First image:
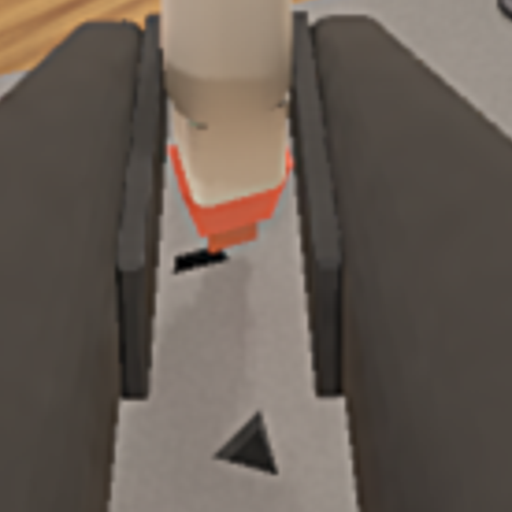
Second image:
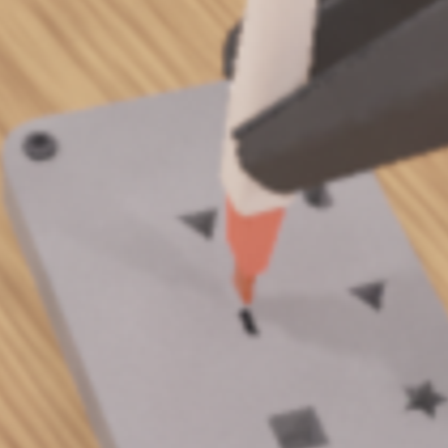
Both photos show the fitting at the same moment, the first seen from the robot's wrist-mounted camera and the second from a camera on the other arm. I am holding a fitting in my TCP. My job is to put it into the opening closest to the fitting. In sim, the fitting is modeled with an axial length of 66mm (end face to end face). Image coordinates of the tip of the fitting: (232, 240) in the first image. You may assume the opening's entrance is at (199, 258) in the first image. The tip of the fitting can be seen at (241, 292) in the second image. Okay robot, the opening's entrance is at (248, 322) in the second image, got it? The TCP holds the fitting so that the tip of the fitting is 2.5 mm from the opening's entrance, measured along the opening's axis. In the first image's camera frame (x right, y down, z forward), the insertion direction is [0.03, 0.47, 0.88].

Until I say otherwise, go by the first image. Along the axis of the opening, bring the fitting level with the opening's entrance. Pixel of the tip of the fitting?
(232, 249)
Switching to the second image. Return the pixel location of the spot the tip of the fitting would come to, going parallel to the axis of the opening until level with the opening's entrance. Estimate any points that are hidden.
(239, 305)
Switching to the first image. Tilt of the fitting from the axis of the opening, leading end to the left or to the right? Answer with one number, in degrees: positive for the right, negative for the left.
0
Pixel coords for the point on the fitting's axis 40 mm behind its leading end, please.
(226, 44)
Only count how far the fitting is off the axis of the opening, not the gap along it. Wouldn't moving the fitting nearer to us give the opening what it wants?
Yes
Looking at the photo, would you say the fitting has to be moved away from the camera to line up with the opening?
No
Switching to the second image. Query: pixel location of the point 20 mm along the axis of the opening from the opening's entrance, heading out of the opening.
(263, 221)
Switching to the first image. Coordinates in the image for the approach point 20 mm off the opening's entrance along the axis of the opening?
(192, 178)
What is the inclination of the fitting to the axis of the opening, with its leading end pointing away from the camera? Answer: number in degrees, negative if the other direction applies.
0
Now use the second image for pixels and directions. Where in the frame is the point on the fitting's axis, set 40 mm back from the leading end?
(272, 70)
